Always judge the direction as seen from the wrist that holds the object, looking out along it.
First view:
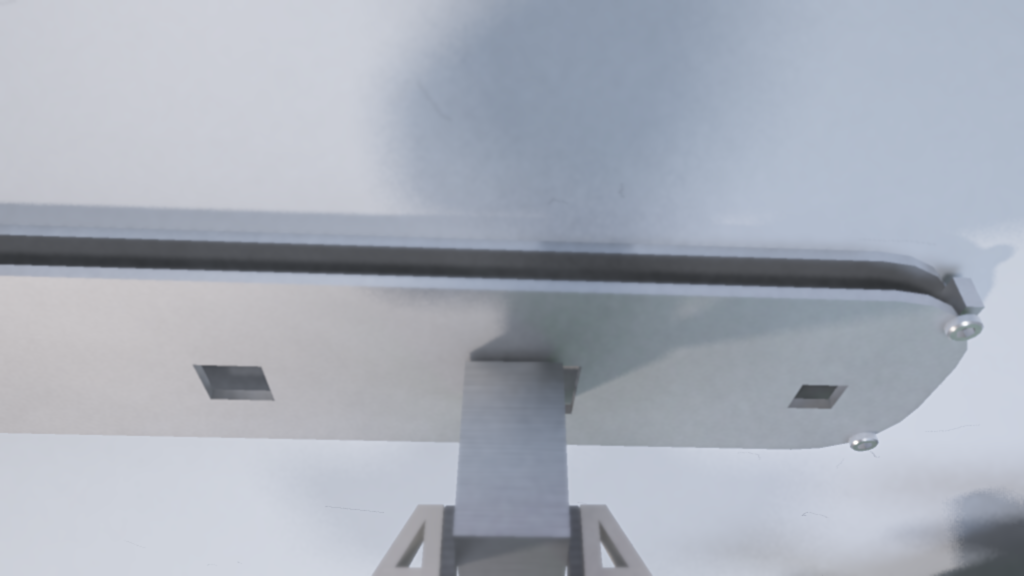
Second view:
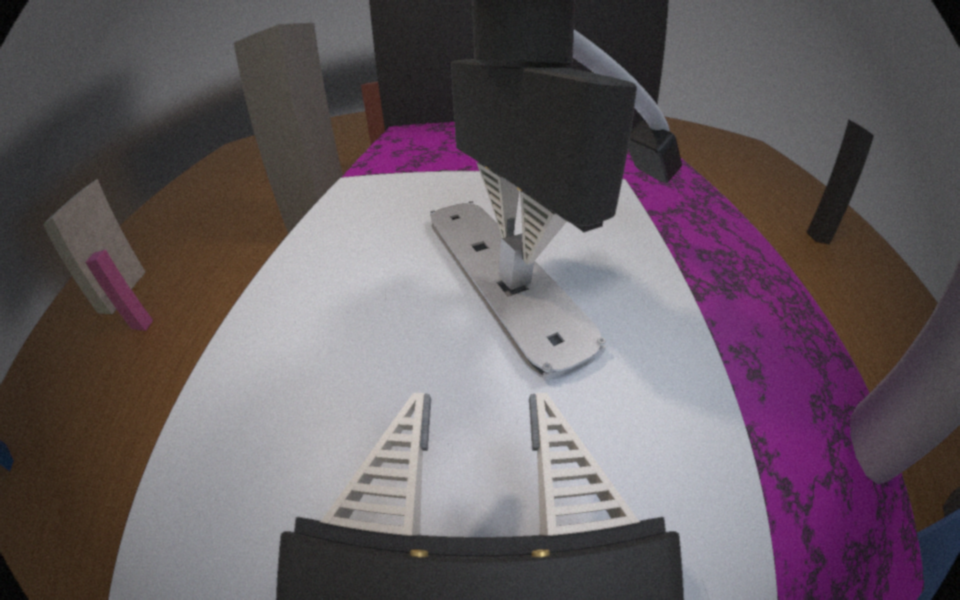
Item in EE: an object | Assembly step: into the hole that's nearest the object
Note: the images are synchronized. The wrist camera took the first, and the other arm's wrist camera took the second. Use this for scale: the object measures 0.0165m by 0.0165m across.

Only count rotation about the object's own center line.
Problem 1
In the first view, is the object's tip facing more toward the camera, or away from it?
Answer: away
